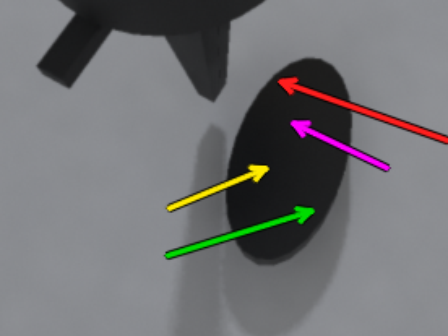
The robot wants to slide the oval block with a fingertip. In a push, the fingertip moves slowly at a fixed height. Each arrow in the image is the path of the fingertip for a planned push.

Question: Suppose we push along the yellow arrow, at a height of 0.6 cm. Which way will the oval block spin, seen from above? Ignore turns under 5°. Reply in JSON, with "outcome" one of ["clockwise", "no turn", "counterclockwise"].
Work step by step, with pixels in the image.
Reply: The push goes from (169, 208) to (265, 168).
In the image, it goes mostly right.
The center of mass is at (289, 159).
The push's line passes through the center of mass.
Pushing right, through the center of mass, slides it with almost no turn.
Answer: {"outcome": "no turn"}
